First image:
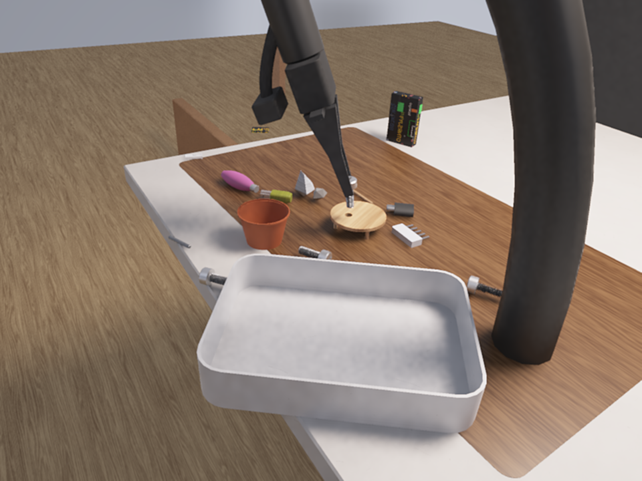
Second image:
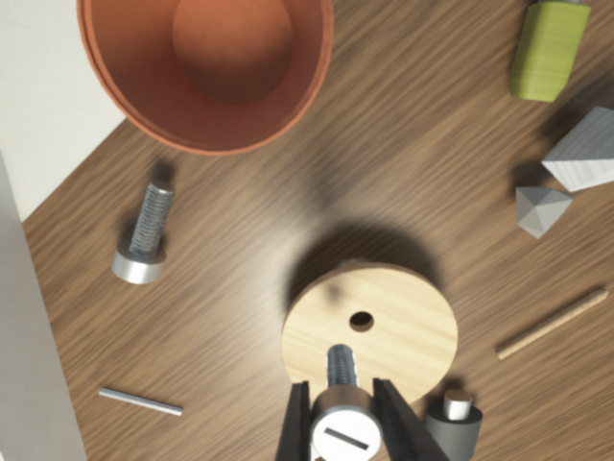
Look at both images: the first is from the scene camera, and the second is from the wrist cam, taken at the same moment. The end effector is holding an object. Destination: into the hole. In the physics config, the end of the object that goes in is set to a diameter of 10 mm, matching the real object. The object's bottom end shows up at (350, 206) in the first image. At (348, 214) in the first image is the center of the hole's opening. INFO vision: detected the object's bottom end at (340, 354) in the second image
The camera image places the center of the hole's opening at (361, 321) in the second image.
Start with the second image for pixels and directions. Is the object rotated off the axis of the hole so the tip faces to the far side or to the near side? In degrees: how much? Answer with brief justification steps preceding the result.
Tip at (340, 354)
30 mm back along its center line: (344, 415)
If it were straight, that would be at (350, 424)
The difference has a component of 9.4 px to the near side
At about 2.67 px/mm, that's 9.4 / 2.67 = 3.5 mm
Its rear end leans asin(3.5 / 30) = 7° that way, so its tip points to the far side
=> 7° to the far side
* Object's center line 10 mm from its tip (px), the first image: (349, 199)
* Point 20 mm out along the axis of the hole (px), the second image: (369, 355)
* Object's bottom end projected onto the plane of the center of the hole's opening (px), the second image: (335, 324)
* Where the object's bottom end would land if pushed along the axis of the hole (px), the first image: (349, 218)

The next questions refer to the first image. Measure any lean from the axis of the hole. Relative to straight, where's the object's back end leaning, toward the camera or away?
It's leaning toward the camera.

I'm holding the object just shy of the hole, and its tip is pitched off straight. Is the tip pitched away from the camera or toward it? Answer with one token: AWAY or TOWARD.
AWAY

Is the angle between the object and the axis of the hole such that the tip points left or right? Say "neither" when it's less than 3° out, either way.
Right

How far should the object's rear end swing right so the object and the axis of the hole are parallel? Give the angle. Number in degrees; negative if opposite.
6
